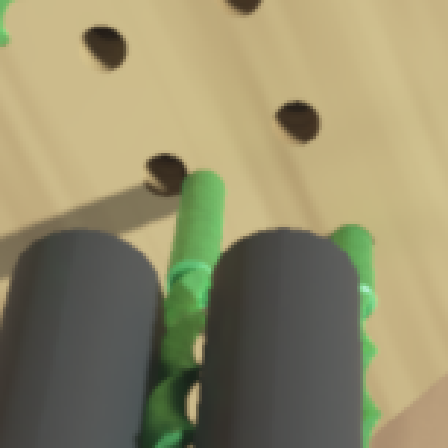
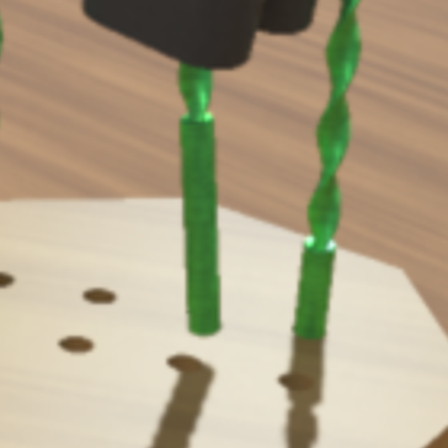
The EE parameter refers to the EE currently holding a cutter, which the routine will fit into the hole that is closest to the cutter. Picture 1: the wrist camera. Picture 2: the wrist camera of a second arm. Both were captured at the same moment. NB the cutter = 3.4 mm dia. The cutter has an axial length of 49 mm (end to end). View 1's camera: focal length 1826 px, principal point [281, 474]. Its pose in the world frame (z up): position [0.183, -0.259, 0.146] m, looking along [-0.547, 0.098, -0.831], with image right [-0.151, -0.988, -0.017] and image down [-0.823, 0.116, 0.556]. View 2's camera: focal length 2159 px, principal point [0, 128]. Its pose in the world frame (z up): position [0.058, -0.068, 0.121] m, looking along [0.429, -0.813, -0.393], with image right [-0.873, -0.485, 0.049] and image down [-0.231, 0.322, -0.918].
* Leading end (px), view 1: [204, 189]
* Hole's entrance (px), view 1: [165, 175]
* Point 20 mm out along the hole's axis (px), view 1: [145, 302]
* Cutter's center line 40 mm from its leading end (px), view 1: [175, 396]
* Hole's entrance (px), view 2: [184, 363]
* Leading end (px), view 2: [204, 331]
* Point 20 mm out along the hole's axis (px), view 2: [202, 175]
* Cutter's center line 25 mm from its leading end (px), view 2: [195, 85]
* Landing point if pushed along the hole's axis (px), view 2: [202, 352]
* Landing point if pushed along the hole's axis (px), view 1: [205, 177]
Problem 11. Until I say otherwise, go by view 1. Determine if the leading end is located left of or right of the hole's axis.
Right
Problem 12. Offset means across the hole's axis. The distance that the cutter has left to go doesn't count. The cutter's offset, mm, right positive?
3.0 mm
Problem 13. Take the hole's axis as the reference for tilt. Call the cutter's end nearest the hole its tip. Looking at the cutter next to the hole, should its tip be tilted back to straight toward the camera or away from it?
Its tip should be tilted back toward the camera.
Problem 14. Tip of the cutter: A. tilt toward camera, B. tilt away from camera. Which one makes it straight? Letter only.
A
